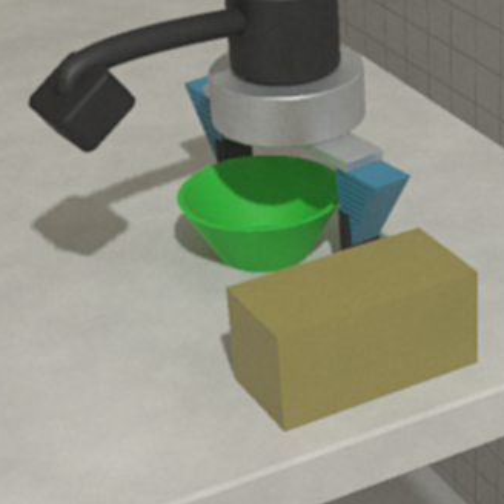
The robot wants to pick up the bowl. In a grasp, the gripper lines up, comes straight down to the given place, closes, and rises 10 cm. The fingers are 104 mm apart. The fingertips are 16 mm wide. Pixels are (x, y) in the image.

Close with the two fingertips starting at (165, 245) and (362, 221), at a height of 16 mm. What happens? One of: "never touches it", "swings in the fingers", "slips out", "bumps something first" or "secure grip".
secure grip
